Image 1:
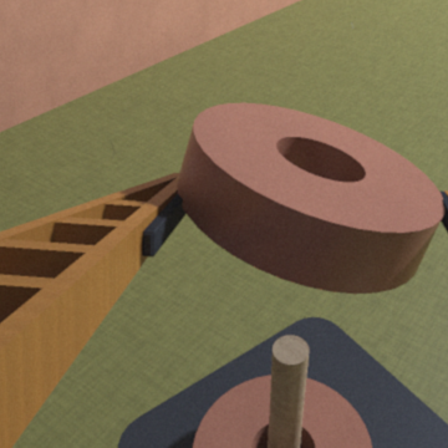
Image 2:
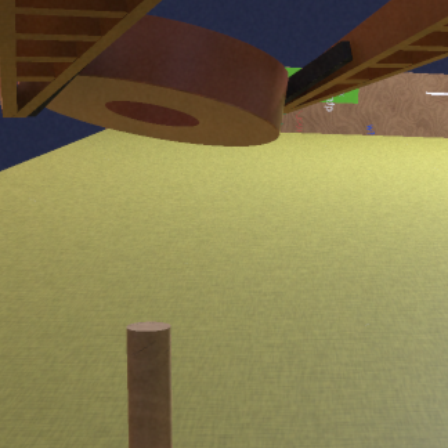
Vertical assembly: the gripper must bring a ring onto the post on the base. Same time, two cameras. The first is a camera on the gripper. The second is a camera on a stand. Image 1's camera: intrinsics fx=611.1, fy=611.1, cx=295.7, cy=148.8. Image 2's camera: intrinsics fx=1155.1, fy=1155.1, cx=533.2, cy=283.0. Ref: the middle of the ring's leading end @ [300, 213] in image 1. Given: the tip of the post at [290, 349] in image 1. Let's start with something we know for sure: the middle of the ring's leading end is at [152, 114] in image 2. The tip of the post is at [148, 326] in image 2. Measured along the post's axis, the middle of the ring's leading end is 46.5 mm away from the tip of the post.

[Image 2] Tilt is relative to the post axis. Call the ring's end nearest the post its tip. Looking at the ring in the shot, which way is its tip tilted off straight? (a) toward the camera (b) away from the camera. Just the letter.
a
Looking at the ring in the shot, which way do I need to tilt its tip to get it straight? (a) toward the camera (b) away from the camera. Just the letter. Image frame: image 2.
b
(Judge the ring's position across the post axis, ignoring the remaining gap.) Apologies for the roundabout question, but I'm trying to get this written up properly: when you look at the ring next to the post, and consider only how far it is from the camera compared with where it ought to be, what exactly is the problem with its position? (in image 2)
It's too close to the camera
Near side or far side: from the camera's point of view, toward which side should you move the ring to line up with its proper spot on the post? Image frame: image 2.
Far side
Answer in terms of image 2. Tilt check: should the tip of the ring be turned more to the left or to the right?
right
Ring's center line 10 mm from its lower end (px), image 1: [316, 172]
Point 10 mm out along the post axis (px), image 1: [292, 321]
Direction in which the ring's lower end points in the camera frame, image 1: [-0.31, 0.88, 0.35]
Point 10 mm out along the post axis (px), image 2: [148, 281]
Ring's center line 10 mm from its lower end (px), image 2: [160, 68]
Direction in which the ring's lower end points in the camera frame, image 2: [-0.12, 0.99, -0.11]
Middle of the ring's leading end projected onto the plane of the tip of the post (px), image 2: [155, 330]
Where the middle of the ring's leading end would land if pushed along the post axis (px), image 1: [289, 362]
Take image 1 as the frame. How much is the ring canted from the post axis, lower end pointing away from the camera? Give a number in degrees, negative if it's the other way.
-10
